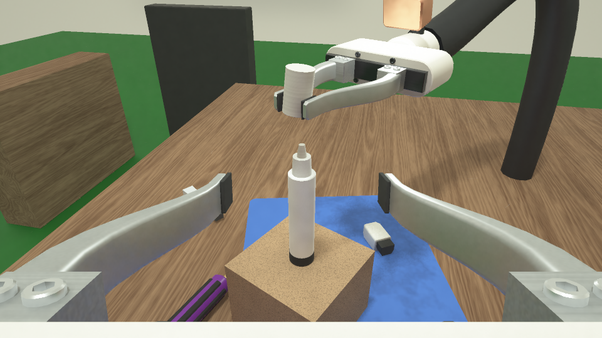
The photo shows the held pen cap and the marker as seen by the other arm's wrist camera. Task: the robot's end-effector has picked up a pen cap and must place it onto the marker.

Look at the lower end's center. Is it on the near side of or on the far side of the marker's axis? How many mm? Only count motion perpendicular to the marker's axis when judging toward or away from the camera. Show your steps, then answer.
Lower end at [296, 112], marker at [301, 144]
Gap along the axis ≈ 25.9 mm
Pushed straight on, it lands at [296, 145]
Its miss has a component of 0.9 px to the near side
Scale that way ≈ 0.61 px/mm
Offset = 0.9 / 0.61 = 1.5 mm
Final answer: Near side, 1.5 mm
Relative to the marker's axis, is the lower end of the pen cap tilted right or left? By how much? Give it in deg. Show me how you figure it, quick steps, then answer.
Lower end at [296, 112]
30 mm back along its center line: [300, 69]
If it were straight, that would be at [295, 69]
The difference has a component of 4.5 px right
At about 1.53 px/mm, that's 4.5 / 1.53 = 2.9 mm
Its upper end leans asin(2.9 / 30) = 6° that way, so its lower end points left
Final answer: Left, 6°
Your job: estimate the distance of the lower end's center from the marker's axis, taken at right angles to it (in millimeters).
4.3 mm
